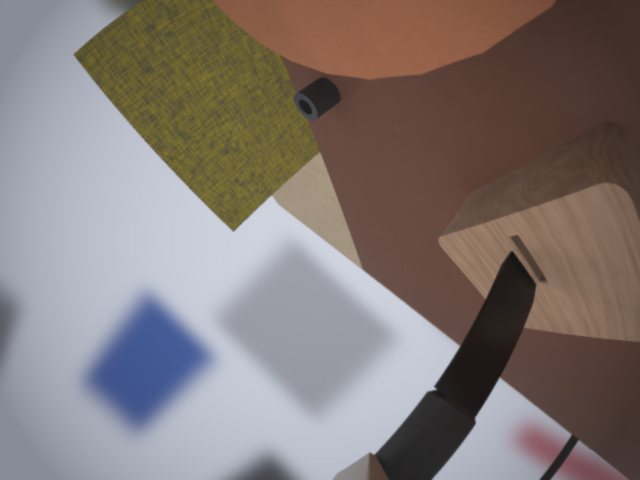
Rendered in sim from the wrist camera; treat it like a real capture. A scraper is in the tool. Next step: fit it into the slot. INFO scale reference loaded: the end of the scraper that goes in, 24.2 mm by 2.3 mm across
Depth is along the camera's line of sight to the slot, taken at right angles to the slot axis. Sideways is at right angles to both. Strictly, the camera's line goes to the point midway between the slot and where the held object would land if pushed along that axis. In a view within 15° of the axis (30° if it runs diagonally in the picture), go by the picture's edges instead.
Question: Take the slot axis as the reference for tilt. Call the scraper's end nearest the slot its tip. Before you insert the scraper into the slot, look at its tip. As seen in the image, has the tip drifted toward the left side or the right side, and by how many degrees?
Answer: The left side, 6 degrees
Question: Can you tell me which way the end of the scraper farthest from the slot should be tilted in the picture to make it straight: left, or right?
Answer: Left
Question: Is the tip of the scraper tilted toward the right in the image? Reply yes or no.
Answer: no
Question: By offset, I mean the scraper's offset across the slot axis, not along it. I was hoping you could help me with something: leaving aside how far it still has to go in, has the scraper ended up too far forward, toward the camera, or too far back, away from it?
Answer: back
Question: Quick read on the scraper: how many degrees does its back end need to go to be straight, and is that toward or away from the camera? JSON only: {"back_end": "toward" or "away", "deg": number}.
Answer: {"back_end": "away", "deg": 4}
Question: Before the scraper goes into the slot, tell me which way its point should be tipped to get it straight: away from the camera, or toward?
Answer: Toward
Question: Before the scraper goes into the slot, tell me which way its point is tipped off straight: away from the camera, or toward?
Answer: Away
